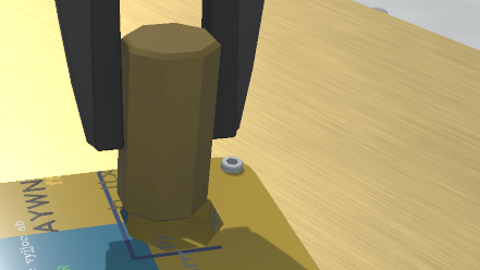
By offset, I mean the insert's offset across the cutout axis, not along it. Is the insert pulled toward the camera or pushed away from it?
pushed
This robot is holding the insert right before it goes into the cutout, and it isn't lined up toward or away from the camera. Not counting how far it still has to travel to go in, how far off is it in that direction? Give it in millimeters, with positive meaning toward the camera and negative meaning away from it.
-3.5 mm
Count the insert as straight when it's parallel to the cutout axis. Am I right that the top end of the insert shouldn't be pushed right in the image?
No
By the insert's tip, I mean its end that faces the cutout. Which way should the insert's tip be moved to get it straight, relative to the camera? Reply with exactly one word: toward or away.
away
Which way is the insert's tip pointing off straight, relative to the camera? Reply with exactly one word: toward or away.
toward
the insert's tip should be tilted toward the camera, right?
no
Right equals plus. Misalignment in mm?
-2.8 mm
